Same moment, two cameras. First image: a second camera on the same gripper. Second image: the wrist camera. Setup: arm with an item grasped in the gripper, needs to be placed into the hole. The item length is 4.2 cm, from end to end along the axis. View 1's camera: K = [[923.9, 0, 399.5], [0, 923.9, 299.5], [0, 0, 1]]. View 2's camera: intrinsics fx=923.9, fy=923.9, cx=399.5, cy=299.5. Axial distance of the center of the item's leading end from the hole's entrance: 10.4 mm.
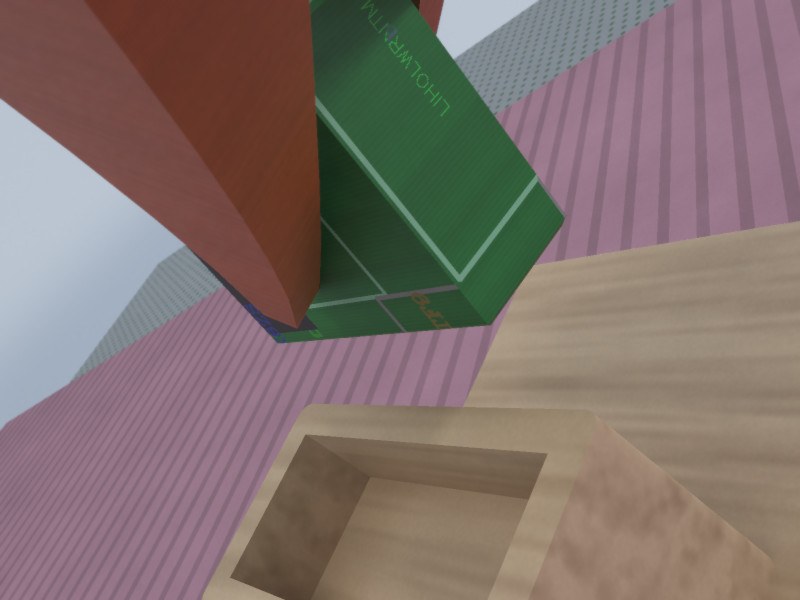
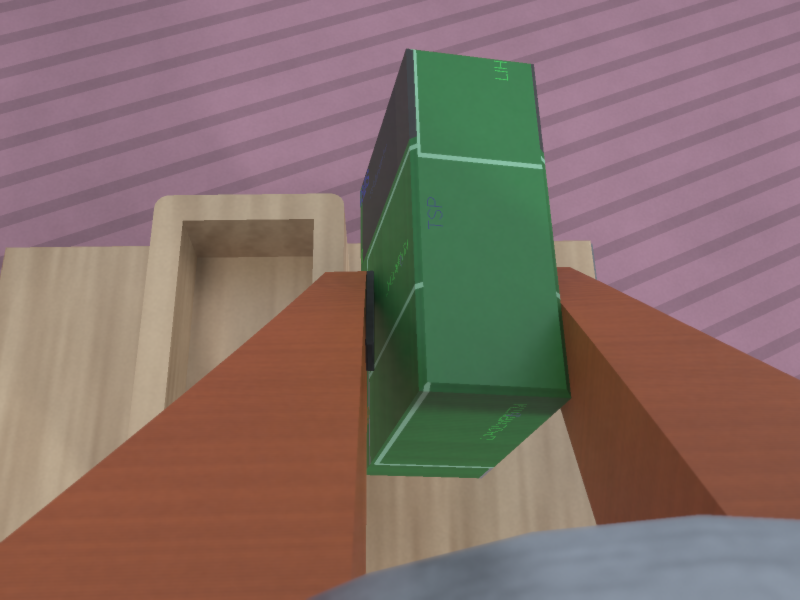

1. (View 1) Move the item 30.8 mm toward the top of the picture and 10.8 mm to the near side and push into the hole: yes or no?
No. That move goes the wrong way. Tilt the item's tail end 11° toward the bottom of the picture and 3° to the near side, pivoting on its leading end. Move the item 30.8 mm toward the bottom of the picture and 10.8 mm to the near side. Then guide it straight in.
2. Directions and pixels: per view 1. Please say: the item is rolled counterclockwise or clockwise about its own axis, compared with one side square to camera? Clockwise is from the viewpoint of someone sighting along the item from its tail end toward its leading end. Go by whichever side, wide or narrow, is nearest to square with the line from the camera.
counterclockwise
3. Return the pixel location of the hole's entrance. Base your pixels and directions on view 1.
[364, 525]
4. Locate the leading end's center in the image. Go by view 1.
[407, 291]
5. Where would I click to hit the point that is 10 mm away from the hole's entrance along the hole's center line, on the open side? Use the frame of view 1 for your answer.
[310, 491]
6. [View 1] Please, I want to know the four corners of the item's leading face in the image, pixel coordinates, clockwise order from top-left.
[349, 268], [561, 226], [491, 325], [286, 343]
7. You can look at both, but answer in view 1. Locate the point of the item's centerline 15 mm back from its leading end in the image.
[344, 216]
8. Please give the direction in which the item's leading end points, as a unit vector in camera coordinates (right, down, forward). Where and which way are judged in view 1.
[0.60, 0.71, 0.36]
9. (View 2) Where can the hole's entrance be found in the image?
[239, 358]
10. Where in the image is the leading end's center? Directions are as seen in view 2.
[416, 328]
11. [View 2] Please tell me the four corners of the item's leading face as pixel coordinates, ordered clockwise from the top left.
[364, 198], [457, 206], [474, 474], [367, 471]
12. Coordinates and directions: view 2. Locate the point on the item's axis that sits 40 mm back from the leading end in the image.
[480, 214]
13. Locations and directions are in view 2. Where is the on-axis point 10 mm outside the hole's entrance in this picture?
[231, 336]
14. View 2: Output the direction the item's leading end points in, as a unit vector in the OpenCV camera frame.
[-0.21, 0.43, 0.88]
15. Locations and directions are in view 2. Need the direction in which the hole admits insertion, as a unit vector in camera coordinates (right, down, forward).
[-0.01, 0.44, 0.90]
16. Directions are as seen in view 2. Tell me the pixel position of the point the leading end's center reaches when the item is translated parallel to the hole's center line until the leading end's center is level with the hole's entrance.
[414, 351]
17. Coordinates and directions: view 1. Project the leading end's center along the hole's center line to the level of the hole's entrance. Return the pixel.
[455, 329]
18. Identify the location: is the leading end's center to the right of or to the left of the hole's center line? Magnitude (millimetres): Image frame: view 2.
right, 32.4 mm
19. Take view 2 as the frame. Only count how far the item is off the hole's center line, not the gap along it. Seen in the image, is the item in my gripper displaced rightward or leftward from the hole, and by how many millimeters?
Rightward, 32.4 mm
